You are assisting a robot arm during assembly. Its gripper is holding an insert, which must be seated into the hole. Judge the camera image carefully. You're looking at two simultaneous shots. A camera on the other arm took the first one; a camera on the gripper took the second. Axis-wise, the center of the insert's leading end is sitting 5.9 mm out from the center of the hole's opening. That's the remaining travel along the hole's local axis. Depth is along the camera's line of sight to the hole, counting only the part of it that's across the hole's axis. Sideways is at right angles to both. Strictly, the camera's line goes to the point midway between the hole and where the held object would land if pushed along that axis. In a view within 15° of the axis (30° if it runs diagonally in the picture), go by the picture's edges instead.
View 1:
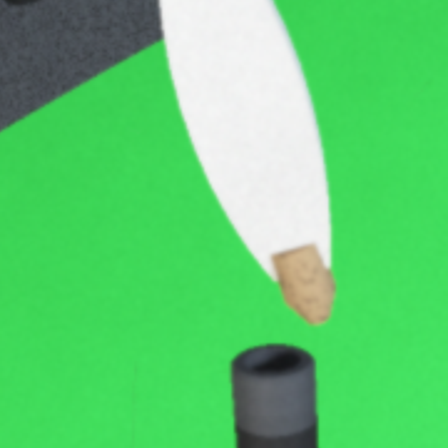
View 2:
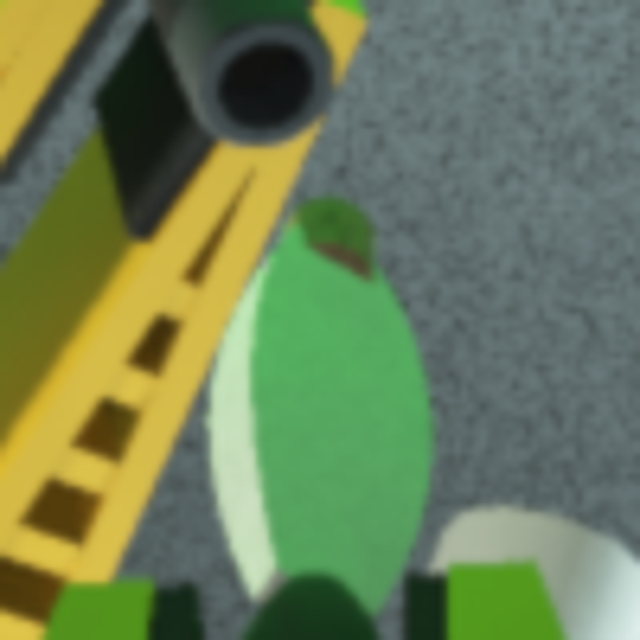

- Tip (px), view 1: (319, 318)
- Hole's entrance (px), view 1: (272, 359)
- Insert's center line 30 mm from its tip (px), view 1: (220, 23)
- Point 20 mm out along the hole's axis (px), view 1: (263, 168)
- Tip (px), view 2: (329, 213)
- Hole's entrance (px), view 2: (266, 86)
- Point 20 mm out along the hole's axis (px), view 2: (353, 262)
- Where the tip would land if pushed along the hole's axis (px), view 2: (305, 163)
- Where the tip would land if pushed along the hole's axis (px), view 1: (320, 373)

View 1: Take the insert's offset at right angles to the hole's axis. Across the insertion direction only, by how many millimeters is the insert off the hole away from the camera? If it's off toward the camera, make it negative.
-3.8 mm

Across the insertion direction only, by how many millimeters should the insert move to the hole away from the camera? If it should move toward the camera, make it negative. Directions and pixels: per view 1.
+3.8 mm

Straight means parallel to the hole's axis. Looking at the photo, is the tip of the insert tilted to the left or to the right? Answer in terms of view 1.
To the right.

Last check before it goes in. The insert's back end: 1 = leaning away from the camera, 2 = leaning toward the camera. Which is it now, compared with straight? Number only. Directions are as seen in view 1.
2

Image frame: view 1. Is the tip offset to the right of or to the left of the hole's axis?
Right

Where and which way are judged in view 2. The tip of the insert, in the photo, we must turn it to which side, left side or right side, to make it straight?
left

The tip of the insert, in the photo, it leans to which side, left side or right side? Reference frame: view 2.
right
